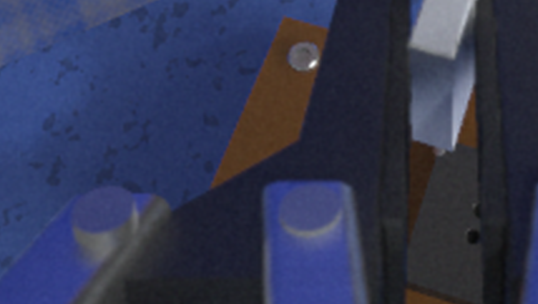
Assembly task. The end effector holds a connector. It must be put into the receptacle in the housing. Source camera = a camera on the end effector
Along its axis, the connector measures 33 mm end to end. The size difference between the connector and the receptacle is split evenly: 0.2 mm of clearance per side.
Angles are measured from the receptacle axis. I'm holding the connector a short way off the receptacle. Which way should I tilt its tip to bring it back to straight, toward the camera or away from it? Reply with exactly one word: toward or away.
toward

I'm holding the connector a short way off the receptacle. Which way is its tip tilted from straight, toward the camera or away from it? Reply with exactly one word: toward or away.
away

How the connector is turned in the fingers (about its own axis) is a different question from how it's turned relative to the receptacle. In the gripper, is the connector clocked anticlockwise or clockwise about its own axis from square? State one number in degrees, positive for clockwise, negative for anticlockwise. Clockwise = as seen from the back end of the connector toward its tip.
18

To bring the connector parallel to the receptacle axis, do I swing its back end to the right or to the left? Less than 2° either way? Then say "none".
none

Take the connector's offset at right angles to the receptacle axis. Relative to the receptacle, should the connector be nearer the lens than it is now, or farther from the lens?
Nearer

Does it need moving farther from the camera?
No.
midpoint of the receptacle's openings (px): (476, 223)
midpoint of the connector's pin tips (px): (443, 135)
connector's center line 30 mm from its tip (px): (443, 27)
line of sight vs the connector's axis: 19°
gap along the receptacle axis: 2.74 cm
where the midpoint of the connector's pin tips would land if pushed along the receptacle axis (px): (449, 217)
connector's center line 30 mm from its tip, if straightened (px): (434, 12)
